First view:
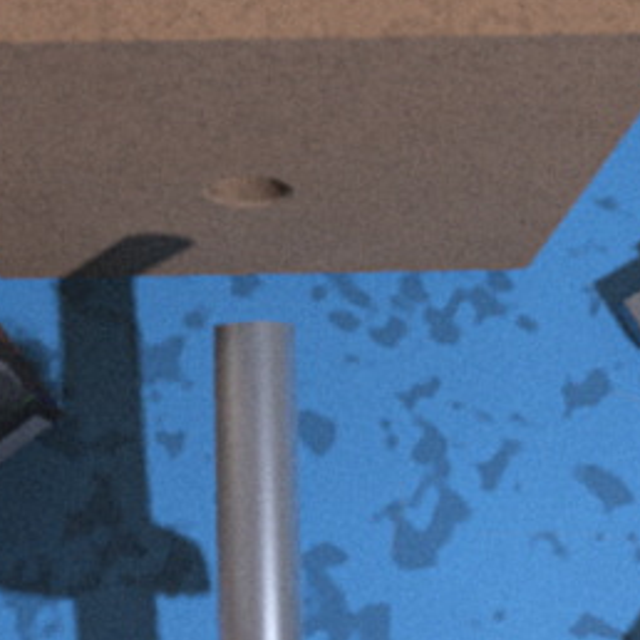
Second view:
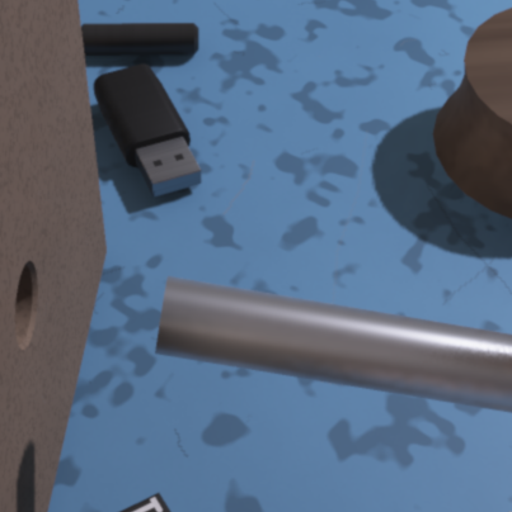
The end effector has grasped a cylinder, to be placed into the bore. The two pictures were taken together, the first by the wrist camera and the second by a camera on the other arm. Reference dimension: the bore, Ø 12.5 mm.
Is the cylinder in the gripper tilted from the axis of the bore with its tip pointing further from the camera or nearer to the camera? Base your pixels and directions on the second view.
nearer
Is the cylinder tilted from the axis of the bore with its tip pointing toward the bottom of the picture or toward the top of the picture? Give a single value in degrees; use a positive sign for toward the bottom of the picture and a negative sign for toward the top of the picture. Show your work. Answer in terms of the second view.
Tip at (161, 315)
50 mm back along its center line: (475, 367)
If it were straight, that would be at (486, 347)
The difference has a component of 21.7 px toward the bottom of the picture
At about 6.46 px/mm, that's 21.7 / 6.46 = 3.4 mm
Its tail end leans asin(3.4 / 50) = 4° that way, so its tip points toward the top of the picture
=> -4
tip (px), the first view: (253, 326)
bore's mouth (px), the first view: (248, 192)
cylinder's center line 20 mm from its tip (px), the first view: (256, 462)
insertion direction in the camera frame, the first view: [-0.02, -0.97, 0.23]
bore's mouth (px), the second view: (26, 305)
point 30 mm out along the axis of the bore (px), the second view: (218, 324)
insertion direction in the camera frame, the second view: [-0.99, -0.10, 0.05]
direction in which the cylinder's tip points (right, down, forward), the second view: [-0.99, -0.16, -0.05]
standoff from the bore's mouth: 21.0 mm
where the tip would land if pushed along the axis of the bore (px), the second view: (27, 301)
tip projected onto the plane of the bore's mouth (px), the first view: (252, 192)
